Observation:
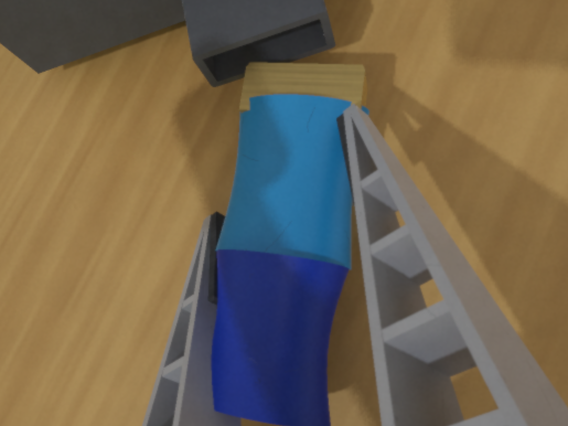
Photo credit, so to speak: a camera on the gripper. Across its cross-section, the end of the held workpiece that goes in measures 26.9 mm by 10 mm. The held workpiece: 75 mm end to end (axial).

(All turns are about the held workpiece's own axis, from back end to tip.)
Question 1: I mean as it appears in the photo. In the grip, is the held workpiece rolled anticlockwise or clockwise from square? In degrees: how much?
30.3° clockwise
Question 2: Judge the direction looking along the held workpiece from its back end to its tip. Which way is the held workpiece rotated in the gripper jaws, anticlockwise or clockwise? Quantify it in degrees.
30.3° clockwise
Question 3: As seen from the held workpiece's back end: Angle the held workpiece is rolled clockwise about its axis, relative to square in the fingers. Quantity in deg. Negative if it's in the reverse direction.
+30.3
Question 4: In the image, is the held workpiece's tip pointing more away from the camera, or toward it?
Away
